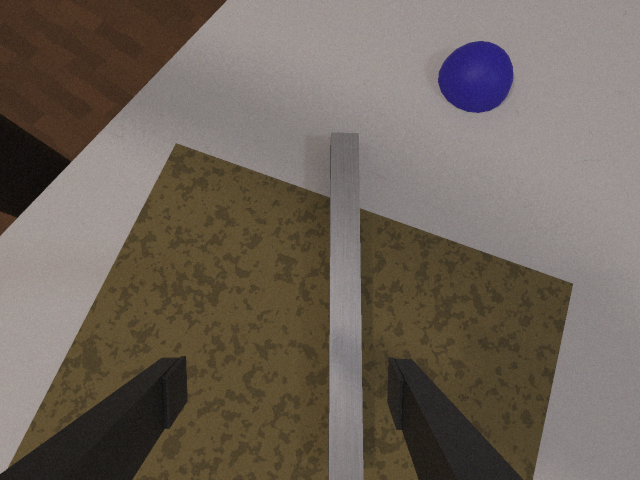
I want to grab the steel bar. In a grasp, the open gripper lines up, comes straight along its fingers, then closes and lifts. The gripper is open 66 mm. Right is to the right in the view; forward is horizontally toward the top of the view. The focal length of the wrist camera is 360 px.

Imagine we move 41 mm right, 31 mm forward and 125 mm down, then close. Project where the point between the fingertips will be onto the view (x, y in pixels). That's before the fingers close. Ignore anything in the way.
[362, 306]

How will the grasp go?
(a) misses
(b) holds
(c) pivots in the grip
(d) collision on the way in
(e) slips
b

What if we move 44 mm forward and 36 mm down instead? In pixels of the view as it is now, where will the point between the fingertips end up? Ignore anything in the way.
[296, 264]

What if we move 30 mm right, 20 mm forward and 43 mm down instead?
[362, 320]

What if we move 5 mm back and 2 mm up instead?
[286, 395]

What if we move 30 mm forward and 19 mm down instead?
[293, 293]
